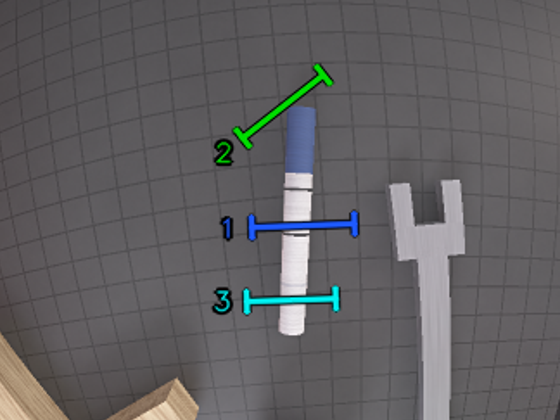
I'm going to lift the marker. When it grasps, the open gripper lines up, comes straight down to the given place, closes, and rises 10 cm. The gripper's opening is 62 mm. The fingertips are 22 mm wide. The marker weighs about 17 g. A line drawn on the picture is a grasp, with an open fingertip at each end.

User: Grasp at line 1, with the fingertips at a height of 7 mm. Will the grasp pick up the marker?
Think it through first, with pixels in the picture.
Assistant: Open fingertips: [251, 227] and [354, 223]
Way in: clear.
The fingers overlap it by 9 mm from their tips.
Width at the pads: 16 mm
Once gripped, the pads press on it head-on.
Weight: about 17 g
Center of mass: [296, 222], 2 mm horizontally from the middle of where it's gripped
The pads can hold that.
Answer: Yes
